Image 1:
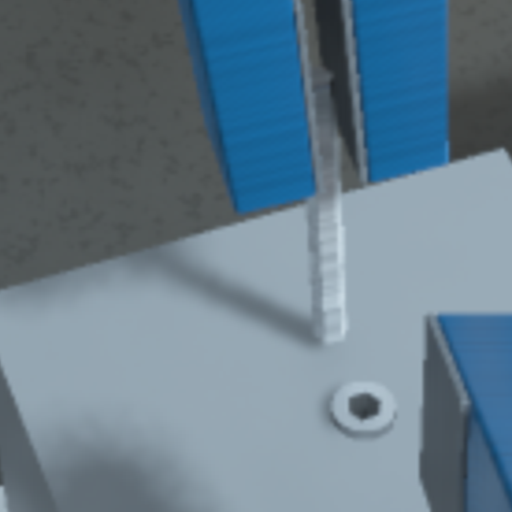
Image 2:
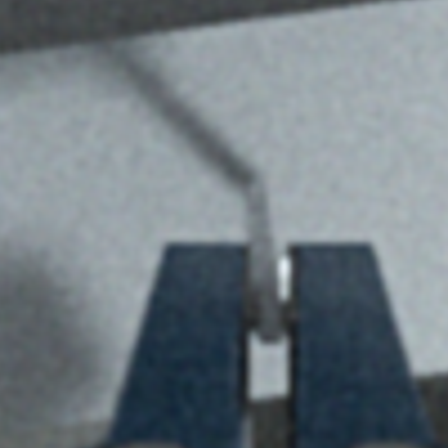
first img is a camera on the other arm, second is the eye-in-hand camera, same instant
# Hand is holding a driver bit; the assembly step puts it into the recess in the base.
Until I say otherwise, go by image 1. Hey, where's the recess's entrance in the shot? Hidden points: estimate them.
(364, 406)
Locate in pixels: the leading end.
(330, 332)
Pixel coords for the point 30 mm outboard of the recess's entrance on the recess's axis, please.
(370, 165)
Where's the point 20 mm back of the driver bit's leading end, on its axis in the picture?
(322, 175)
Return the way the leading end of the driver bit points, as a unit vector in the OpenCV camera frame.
[0.10, 0.65, 0.75]
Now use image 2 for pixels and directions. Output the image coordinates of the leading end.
(258, 196)
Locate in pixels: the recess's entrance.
(267, 280)
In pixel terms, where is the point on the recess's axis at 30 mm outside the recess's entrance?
(292, 424)
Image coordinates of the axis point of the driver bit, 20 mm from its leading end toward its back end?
(266, 278)
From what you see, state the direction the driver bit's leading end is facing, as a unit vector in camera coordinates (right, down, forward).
[-0.04, -0.38, 0.92]
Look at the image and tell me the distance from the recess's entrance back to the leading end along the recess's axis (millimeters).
0.2
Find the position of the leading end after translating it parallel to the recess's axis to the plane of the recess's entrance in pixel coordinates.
(258, 196)
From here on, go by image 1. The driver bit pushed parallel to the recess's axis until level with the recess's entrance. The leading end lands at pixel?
(330, 334)
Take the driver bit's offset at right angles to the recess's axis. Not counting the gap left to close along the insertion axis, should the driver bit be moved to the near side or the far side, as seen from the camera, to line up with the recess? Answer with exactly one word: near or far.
near
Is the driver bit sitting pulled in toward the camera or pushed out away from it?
Pushed out away from the camera, 8.2 mm.
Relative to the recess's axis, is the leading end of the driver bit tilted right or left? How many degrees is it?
2° right
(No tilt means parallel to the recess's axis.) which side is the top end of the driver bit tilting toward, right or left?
left
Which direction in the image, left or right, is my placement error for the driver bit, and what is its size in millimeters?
Left, 3.1 mm
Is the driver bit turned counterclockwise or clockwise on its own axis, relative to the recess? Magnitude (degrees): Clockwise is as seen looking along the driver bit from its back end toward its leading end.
Hard to tell from this view: probably between 26° clockwise and 7° counterclockwise. I'd look again from closer, or from another side.
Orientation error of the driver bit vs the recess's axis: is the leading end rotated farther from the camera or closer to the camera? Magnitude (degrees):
1° closer
